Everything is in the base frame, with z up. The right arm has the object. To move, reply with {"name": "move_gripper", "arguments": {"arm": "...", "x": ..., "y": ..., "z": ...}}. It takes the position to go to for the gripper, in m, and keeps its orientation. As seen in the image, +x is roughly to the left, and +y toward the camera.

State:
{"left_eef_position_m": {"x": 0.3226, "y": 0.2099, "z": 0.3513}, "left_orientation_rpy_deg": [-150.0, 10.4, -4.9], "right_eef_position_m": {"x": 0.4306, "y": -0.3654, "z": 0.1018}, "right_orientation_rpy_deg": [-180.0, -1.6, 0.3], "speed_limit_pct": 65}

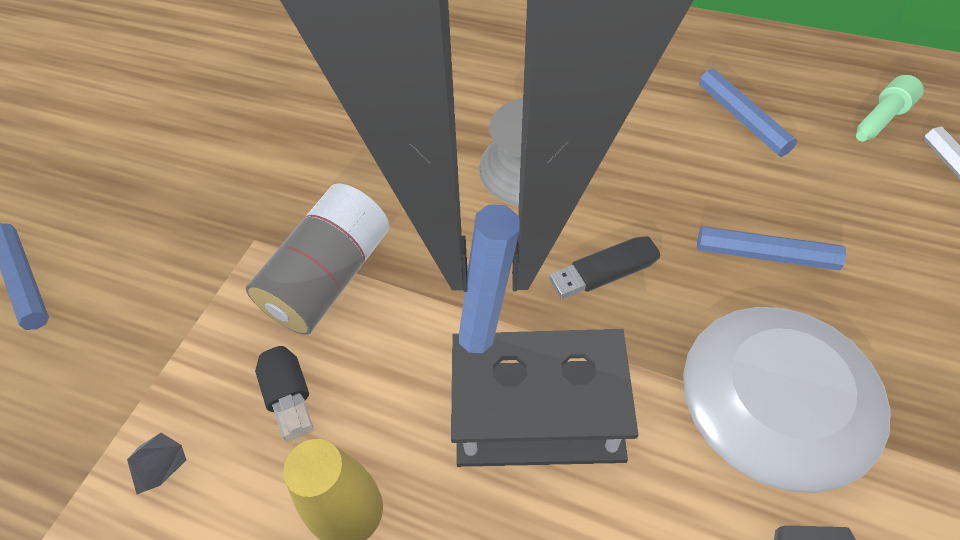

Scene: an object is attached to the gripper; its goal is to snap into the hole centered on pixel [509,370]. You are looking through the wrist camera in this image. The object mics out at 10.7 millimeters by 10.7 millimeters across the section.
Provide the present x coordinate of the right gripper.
0.4306 m
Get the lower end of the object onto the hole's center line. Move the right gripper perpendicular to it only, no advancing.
{"name": "move_gripper", "arguments": {"arm": "right", "x": 0.4200, "y": -0.3713, "z": 0.1018}}
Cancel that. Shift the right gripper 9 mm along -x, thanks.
{"name": "move_gripper", "arguments": {"arm": "right", "x": 0.4216, "y": -0.3654, "z": 0.1018}}
